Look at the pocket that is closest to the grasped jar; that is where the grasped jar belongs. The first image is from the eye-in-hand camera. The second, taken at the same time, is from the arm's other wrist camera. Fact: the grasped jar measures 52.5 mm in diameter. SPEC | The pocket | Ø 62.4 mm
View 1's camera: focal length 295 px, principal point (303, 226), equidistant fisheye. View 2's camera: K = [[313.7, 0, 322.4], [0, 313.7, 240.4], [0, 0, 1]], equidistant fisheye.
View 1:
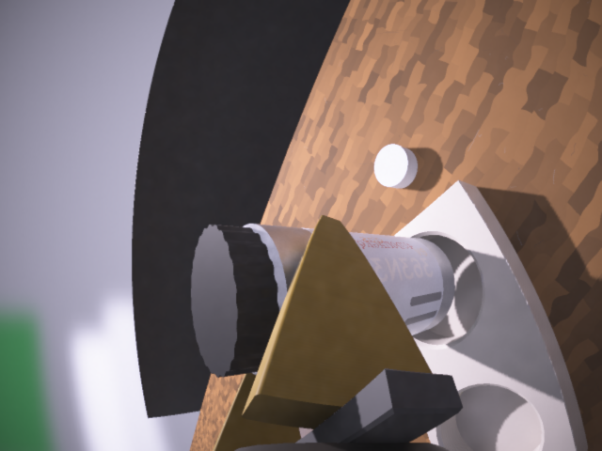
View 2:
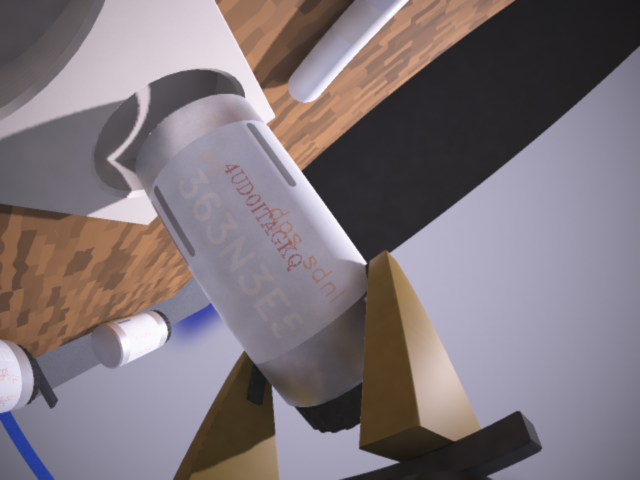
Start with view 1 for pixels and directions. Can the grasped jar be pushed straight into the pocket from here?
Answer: No. Tilt the grasped jar's tail end 2 degrees down in the image, pivoting on its leading end. Shift the grasped jar 5.5 mm down in the image and 7.3 mm towards the camera. Then guide it straight in.
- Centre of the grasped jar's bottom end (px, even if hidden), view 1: (415, 284)
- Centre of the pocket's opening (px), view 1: (429, 291)
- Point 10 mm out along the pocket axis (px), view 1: (419, 294)
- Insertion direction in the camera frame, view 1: [0.83, 0.03, 0.56]
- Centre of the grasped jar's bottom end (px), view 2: (194, 140)
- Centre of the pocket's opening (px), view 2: (172, 140)
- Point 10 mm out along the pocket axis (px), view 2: (183, 158)
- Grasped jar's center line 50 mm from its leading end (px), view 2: (262, 245)
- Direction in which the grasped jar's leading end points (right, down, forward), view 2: [-0.58, -0.82, 0.03]
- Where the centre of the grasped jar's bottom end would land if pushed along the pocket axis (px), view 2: (191, 136)
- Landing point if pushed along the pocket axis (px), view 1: (417, 284)

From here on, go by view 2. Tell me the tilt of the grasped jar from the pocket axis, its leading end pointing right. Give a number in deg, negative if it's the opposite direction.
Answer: 2

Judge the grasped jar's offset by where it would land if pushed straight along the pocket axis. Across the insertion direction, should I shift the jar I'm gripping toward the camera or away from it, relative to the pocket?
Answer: I should shift it toward the camera.

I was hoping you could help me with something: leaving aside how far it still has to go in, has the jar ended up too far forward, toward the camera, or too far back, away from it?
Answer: back
